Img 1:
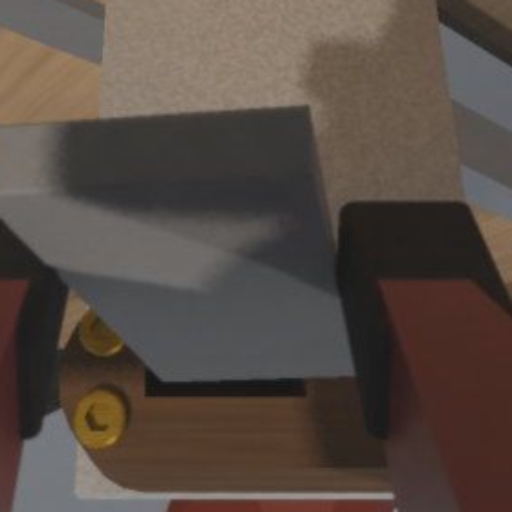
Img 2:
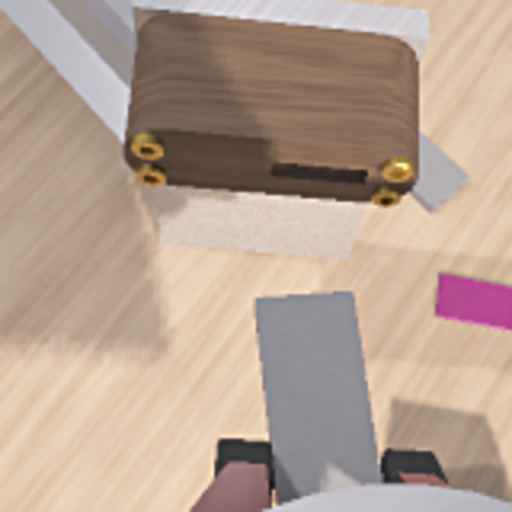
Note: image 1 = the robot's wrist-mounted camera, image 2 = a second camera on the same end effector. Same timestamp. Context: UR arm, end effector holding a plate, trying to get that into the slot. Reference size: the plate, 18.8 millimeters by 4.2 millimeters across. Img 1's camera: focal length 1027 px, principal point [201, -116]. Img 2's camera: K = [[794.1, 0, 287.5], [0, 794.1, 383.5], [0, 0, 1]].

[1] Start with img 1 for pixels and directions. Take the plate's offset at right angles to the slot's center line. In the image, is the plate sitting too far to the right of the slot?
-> Yes
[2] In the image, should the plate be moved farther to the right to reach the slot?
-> No
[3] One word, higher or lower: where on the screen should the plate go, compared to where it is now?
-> higher
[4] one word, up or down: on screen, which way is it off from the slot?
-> down
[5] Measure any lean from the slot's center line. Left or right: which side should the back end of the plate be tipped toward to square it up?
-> Right
